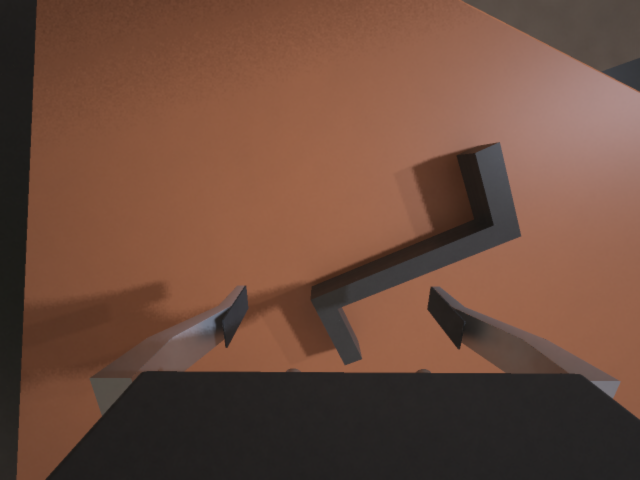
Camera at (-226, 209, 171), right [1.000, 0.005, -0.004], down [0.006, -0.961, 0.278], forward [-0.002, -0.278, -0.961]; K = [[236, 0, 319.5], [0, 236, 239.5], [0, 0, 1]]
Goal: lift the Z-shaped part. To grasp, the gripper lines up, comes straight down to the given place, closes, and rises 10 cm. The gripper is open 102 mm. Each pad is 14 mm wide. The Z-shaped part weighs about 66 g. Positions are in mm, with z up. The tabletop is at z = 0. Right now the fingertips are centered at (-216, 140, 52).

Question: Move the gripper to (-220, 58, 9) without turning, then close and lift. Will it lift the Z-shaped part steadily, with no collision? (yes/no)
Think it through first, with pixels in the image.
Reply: Open fingertips: (266, 358) and (388, 359)
Their height above the table: 9 mm
Way in: clear.
The fingers overlap it by 11 mm from their tips.
They only catch its edge, so the first finger pushes it aside.
Answer: no

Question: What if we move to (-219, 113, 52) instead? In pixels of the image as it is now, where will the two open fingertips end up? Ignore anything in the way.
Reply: (246, 338) and (417, 339)

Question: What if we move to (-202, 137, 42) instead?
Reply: (277, 294) and (444, 295)
